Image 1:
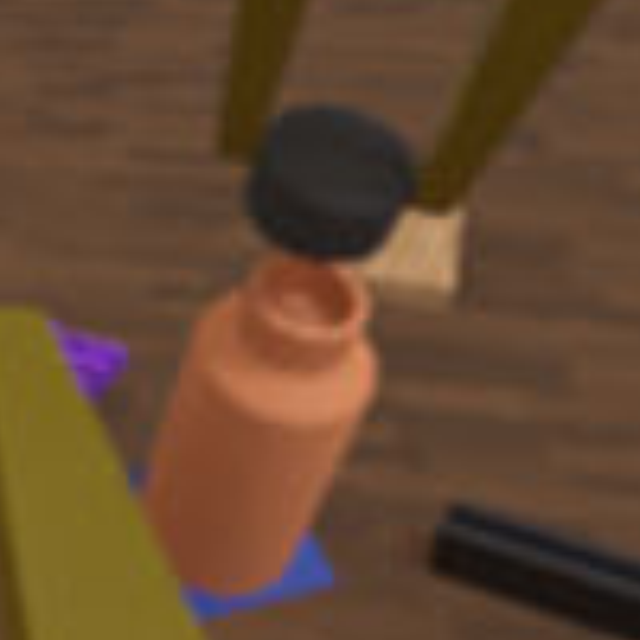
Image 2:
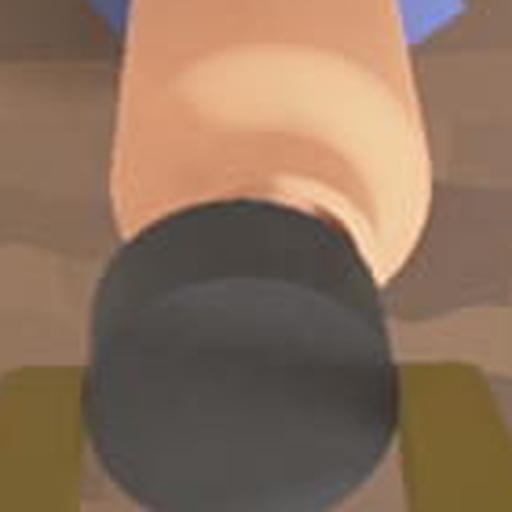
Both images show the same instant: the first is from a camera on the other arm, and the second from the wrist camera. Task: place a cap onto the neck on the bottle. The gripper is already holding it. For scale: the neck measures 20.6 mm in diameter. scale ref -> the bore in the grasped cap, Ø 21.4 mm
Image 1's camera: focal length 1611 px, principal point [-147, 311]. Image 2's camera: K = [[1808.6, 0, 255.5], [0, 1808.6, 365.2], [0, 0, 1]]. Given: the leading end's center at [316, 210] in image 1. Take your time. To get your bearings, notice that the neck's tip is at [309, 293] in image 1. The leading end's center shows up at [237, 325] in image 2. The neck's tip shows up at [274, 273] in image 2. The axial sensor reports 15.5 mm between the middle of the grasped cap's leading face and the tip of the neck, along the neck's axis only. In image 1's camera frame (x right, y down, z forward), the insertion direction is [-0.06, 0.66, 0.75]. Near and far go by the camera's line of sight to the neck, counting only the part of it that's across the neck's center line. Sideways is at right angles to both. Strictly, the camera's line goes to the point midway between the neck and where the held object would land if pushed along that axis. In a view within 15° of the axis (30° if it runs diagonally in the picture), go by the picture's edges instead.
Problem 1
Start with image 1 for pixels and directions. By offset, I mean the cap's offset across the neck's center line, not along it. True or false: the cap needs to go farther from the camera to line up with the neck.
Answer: False

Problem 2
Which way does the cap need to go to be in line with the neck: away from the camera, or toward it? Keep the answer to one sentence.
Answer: It needs to go toward the camera.

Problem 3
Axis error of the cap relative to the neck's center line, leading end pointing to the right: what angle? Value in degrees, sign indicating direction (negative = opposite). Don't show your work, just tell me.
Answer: -2

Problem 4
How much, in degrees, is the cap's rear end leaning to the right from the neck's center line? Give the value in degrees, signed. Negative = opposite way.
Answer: 2

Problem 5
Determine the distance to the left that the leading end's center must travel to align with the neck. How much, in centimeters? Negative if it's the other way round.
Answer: -0.40

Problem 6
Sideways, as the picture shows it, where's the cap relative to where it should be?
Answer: Too far left
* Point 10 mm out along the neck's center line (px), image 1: [325, 254]
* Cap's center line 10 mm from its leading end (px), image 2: [241, 392]
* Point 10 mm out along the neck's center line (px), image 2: [277, 329]
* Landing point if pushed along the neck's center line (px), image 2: [236, 237]
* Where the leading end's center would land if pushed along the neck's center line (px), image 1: [292, 272]
